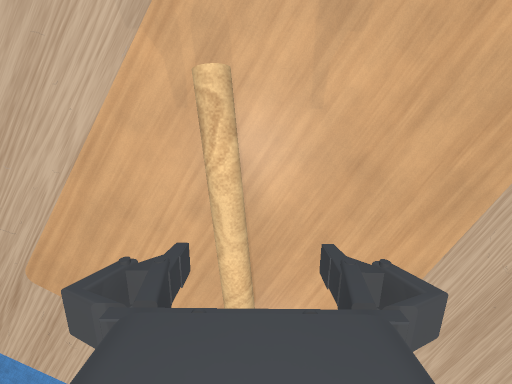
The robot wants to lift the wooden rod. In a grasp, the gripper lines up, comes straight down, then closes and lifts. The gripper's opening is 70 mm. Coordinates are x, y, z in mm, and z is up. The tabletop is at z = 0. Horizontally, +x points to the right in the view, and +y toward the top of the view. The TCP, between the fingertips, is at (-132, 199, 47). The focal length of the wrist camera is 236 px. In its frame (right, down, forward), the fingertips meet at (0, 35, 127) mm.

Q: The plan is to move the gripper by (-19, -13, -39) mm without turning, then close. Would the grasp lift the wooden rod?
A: Yes
